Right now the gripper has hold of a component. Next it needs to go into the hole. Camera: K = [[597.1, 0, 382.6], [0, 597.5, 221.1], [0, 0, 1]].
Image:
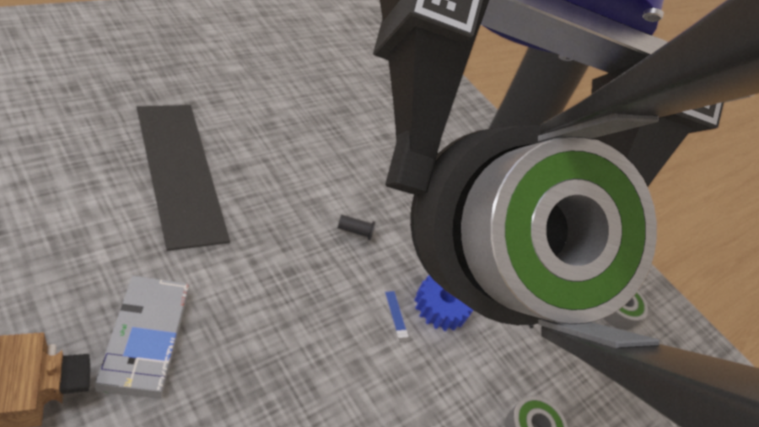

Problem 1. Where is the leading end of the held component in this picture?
(539, 230)

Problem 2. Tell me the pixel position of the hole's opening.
(530, 227)

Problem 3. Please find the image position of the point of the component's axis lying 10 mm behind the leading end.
(561, 230)

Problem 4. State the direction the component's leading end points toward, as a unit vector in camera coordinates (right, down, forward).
[-0.25, 0.01, 0.97]

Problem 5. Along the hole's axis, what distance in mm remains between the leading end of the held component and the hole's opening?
5 mm

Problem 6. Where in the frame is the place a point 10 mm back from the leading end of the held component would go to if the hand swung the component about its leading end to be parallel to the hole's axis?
(559, 235)

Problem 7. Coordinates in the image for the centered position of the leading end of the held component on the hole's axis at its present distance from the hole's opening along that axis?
(540, 229)

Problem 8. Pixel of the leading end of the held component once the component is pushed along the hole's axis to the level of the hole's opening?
(530, 227)

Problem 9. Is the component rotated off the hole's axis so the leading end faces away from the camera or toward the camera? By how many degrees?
0°

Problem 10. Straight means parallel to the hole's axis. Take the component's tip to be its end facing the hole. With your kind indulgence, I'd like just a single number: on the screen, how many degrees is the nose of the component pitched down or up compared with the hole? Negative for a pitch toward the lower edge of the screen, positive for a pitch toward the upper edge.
-8°

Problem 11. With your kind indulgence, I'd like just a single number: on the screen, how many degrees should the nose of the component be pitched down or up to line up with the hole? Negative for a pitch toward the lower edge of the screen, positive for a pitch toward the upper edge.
+8°

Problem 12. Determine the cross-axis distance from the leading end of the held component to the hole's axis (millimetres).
0
